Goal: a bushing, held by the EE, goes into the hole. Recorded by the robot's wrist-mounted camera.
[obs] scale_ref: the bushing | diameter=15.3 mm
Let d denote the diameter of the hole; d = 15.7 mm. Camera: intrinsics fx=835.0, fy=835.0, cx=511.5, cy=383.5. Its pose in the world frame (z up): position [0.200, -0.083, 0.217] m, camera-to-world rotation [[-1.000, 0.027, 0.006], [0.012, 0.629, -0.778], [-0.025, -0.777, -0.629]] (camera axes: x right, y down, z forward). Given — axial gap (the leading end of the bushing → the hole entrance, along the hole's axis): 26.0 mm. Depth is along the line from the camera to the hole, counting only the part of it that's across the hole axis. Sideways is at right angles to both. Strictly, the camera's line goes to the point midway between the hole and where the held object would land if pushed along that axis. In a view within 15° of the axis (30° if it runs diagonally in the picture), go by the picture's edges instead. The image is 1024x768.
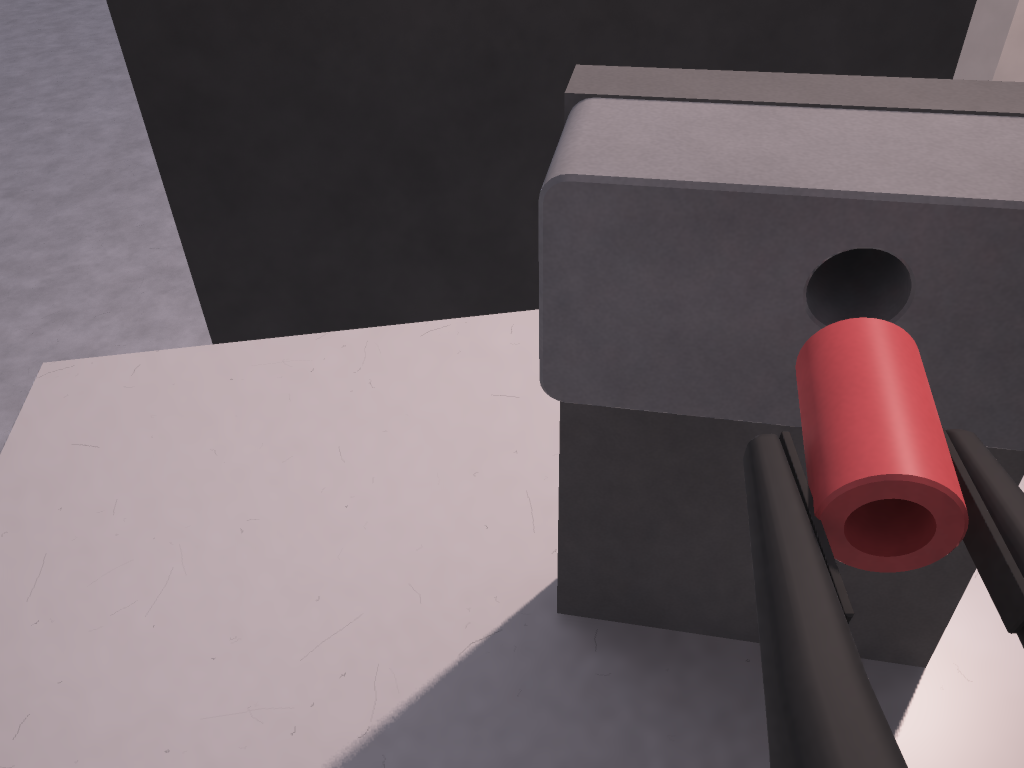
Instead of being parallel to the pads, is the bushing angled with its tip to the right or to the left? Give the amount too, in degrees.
Right, 13°
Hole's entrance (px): (858, 293)
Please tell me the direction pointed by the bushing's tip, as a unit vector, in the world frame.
[-0.20, -0.98, 0.00]
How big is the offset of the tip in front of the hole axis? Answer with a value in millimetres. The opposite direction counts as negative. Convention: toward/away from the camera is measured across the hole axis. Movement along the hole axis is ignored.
+6.0
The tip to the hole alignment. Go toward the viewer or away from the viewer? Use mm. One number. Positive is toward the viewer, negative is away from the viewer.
-6.0
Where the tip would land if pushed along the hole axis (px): (836, 265)
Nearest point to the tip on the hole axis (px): (881, 396)
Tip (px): (856, 365)
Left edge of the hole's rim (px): (807, 304)
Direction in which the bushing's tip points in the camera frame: [0.19, -0.62, 0.76]
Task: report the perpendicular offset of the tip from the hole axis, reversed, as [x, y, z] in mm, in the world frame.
[-4.3, 0.9, -4.8]
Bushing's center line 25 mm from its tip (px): (884, 502)
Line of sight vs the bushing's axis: 38°
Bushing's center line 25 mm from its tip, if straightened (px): (884, 502)
